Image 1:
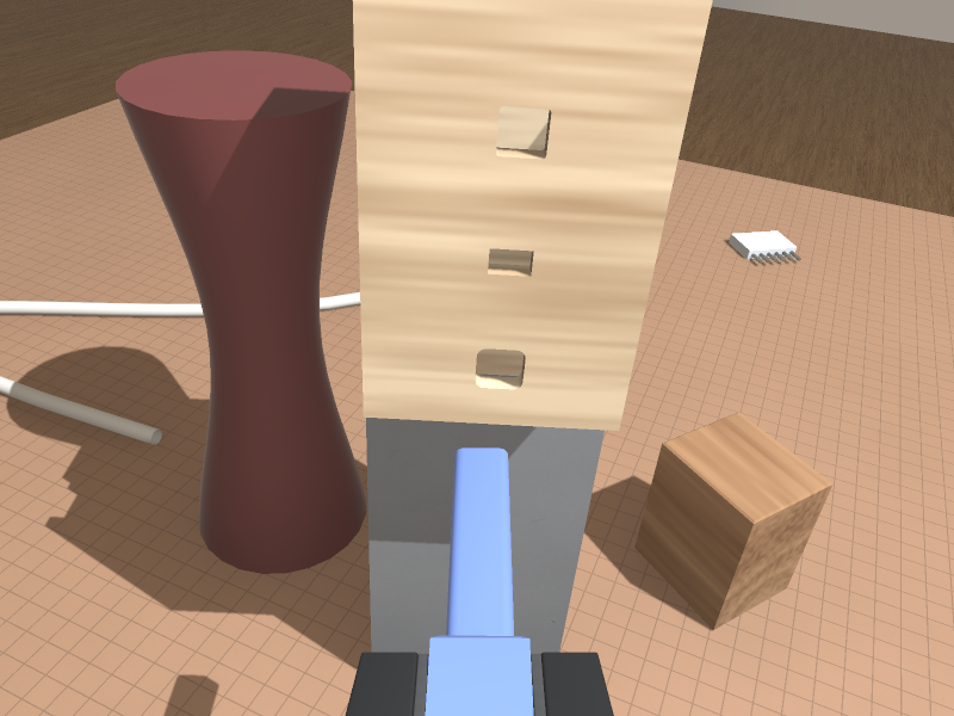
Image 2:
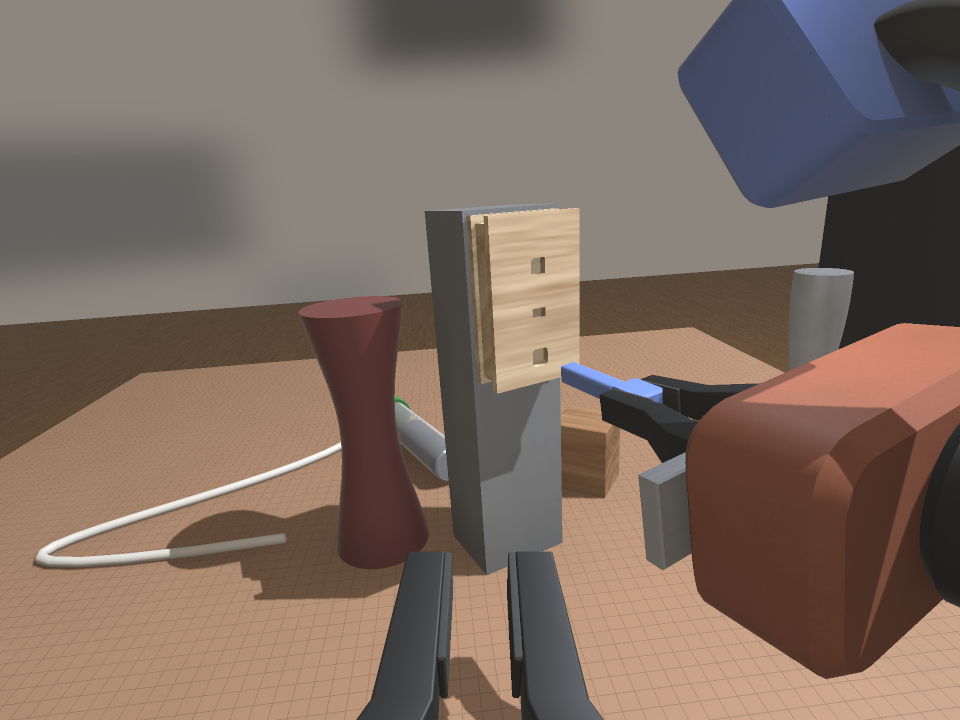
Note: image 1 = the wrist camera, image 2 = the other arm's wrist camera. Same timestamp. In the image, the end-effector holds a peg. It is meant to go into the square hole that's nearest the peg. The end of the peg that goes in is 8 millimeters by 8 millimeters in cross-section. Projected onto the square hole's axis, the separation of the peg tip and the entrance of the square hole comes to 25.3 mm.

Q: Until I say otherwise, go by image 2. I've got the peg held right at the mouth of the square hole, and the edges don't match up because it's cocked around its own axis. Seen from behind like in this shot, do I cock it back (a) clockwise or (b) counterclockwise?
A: a
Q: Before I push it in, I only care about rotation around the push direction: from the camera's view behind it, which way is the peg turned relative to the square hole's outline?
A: Counterclockwise
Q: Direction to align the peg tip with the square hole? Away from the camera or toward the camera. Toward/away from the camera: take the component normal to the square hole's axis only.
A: away
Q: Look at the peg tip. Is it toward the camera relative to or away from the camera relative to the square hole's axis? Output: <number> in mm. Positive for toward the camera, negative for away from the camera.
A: 2.9
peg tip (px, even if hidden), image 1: [481, 465]
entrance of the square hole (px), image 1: [500, 369]
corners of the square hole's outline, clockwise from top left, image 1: [477, 348], [526, 351], [521, 390], [474, 387]
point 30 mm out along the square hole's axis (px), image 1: [503, 489]
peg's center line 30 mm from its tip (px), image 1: [480, 635]
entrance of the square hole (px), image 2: [540, 357]
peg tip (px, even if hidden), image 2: [567, 372]
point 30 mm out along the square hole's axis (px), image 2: [580, 373]
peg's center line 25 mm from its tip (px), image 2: [607, 388]
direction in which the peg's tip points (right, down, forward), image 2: [-0.48, -0.24, 0.85]
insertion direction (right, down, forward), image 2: [-0.48, -0.24, 0.85]
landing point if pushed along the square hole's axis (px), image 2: [534, 358]
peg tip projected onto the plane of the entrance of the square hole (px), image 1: [481, 367]
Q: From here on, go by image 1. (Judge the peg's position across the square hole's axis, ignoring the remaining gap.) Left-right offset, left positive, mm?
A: 3.2 mm
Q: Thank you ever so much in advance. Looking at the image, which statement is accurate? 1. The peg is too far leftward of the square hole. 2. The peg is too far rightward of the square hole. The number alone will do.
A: 1
